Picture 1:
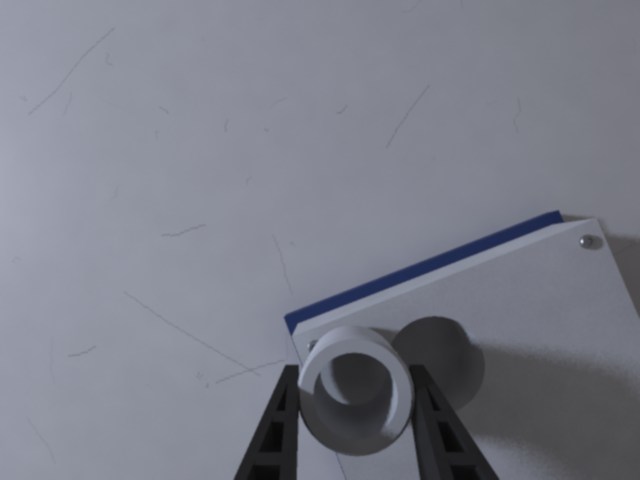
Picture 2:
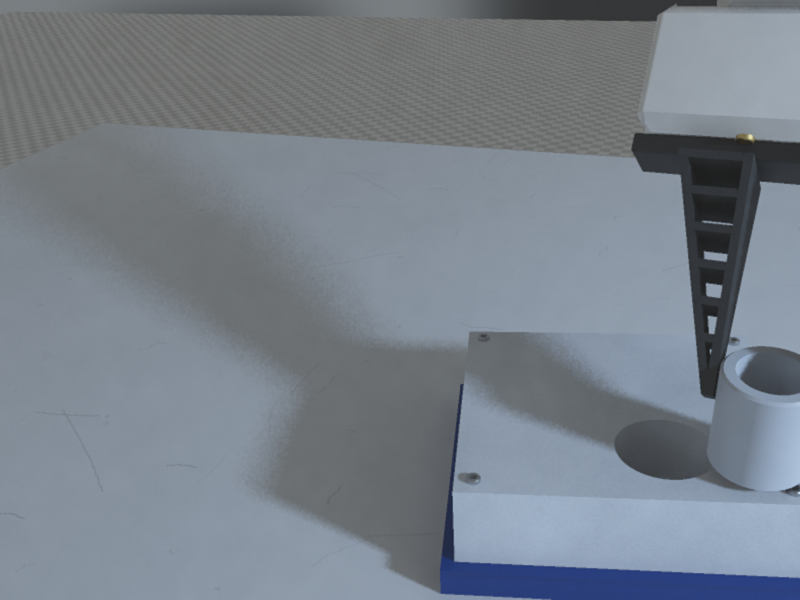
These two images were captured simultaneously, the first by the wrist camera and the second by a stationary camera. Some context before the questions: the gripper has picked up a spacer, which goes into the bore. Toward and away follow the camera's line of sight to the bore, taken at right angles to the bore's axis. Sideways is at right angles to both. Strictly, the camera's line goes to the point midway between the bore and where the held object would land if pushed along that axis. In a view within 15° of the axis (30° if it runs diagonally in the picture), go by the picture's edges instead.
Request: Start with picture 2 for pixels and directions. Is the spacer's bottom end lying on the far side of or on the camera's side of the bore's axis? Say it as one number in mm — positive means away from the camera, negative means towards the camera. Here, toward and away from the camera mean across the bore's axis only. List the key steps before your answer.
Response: Picture 2: leading end at (756, 457), bore at (665, 448)
Picture 1: leading end at (352, 371), bore at (435, 365)
Let g be the gap along the axis, d the offset away from picture 2's camera, and s the offset to the right in picture 2
s ≈ 24.8 mm
In picture 2 it looks 1.0 mm out along the axis: 0.81 g + 0.59 d - 0.03 s = 1.0
In picture 1 it looks -18.5 mm across the axis (right is positive): -0.6 d - 0.8 s = -18.5
Solving: g = 3.8 mm, d = -2.2 mm
So: -2.2

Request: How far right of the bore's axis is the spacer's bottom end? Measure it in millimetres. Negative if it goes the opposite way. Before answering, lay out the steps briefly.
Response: Leading end at (756, 457), bore at (665, 448)
Gap along the axis ≈ 3.7 mm
Pushed straight in, it lands at (754, 468)
Its miss has a component of 91.4 px right
Scale that way ≈ 3.69 px/mm
Offset = 91.4 / 3.69 = 24.8 mm
So: 24.8

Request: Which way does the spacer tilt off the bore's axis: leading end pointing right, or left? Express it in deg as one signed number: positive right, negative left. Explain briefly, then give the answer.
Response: Leading end at (756, 457)
20 mm back along its center line: (767, 401)
If it were straight, that would be at (766, 398)
The difference has a component of 1.9 px right
At about 4.01 px/mm, that's 1.9 / 4.01 = 0.5 mm
Its rear end leans asin(0.5 / 20) = 1° that way, so its leading end points left
So: -1

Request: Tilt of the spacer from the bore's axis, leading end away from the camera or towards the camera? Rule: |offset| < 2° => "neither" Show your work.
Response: Leading end at (756, 457)
20 mm back along its center line: (767, 401)
If it were straight, that would be at (766, 398)
The difference has a component of 3.1 px towards the camera
At about 1.98 px/mm, that's 3.1 / 1.98 = 1.6 mm
Its rear end leans asin(1.6 / 20) = 5° that way, so its leading end points away from the camera
So: Away

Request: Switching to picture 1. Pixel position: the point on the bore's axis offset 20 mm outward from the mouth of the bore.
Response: (454, 384)

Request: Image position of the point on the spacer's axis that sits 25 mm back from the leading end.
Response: (354, 391)

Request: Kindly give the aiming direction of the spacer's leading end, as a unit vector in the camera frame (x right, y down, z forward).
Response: [0.06, 0.11, 0.99]

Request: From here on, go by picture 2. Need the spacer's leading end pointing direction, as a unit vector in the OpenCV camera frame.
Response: [0.06, 0.85, 0.53]

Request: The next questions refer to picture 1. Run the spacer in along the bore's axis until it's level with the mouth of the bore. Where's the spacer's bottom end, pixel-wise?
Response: (352, 368)
